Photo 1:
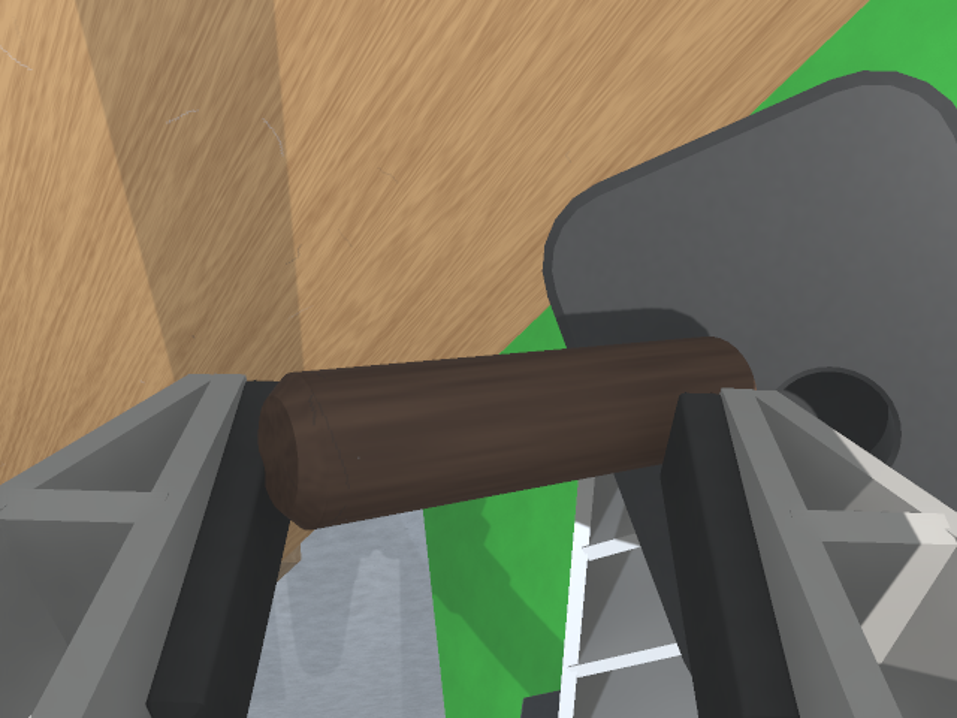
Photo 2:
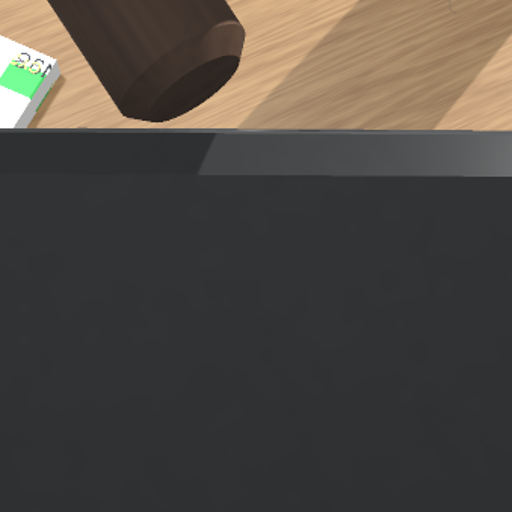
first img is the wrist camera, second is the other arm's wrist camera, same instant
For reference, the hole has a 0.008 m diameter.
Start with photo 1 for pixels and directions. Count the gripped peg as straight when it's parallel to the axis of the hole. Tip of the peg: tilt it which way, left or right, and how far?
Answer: 36° to the left

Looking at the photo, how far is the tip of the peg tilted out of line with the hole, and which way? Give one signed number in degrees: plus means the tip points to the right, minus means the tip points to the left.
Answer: 36°

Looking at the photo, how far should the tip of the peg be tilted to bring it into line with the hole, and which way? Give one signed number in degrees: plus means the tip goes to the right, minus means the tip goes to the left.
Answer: -36°

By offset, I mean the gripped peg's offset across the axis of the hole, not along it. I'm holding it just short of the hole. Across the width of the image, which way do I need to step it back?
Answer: To the right.

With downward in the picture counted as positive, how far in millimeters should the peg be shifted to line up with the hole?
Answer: +2.5 mm
